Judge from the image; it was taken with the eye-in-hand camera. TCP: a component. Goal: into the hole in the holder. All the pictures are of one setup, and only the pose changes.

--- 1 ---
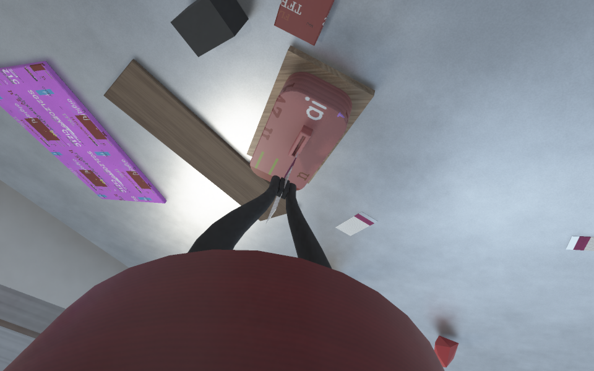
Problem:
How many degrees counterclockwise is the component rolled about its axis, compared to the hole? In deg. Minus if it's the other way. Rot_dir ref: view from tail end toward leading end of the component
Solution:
0.0
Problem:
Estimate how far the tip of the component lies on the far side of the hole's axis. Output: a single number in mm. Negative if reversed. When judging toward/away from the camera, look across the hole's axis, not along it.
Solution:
0.0
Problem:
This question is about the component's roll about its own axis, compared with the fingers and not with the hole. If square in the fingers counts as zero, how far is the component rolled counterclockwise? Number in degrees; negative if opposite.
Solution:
0.0
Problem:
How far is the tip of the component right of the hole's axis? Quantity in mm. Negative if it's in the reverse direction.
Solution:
0.0
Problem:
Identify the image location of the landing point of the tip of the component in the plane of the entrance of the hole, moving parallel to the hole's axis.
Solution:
[298, 146]
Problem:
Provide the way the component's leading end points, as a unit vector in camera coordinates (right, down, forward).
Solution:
[0.26, -0.75, 0.61]
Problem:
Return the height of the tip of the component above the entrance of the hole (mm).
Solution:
11.5

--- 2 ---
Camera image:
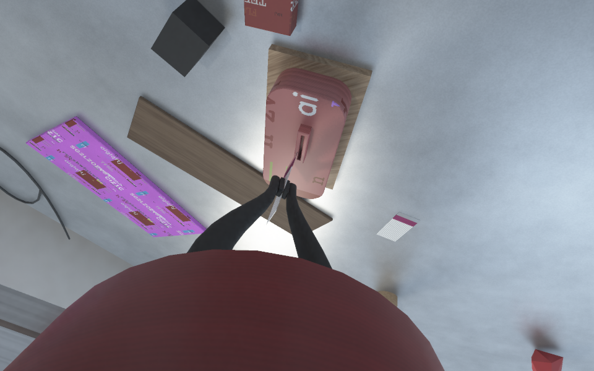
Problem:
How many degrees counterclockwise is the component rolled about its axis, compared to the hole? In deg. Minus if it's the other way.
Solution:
-14.7
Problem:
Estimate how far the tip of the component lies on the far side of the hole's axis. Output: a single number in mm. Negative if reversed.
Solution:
9.8
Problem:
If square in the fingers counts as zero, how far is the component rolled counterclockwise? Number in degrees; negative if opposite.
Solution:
0.0
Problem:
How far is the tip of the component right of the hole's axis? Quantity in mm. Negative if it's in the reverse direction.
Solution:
-1.8
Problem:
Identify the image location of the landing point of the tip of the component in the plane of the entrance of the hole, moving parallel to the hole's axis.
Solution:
[292, 158]
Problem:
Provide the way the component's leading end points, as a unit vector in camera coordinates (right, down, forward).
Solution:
[0.25, -0.77, 0.59]
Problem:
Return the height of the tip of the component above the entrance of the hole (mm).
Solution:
1.5

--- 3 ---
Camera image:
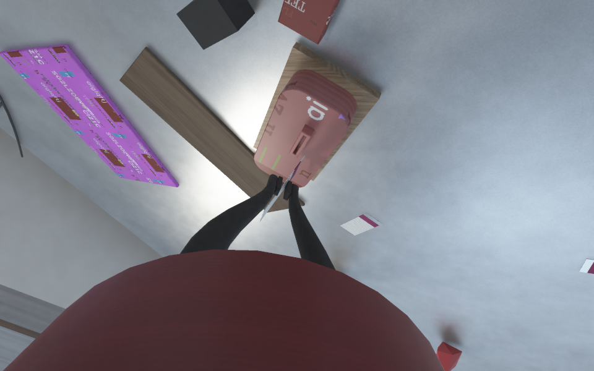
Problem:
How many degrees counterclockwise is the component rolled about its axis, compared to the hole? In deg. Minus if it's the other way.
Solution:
3.9
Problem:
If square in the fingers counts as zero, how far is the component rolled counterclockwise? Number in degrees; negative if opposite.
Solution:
5.1
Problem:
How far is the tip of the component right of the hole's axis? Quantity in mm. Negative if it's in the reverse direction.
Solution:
5.4
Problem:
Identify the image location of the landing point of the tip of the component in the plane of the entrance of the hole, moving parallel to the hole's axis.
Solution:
[308, 149]
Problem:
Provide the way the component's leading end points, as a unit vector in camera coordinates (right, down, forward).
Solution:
[0.51, -0.73, 0.46]
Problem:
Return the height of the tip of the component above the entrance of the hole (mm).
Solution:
10.9

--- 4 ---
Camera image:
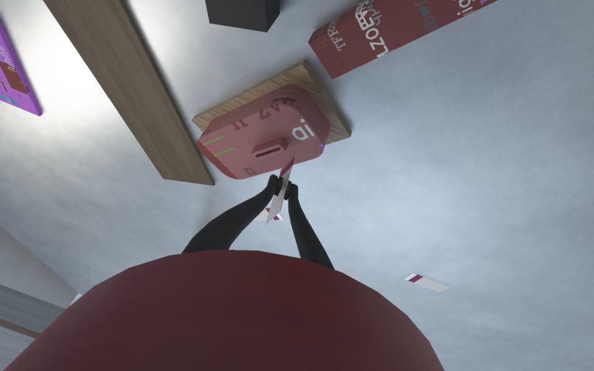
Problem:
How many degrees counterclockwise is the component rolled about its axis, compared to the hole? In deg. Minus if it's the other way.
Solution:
25.7
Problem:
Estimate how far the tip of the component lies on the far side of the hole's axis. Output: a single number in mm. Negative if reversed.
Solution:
-6.8
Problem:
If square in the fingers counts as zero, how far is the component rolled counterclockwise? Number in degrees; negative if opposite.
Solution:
-7.6
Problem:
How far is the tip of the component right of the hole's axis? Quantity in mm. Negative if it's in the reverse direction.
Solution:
12.1
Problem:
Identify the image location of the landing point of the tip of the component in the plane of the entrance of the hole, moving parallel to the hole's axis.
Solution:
[291, 154]
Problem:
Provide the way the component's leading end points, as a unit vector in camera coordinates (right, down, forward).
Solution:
[0.18, -0.79, 0.59]
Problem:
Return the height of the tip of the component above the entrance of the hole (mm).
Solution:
3.9
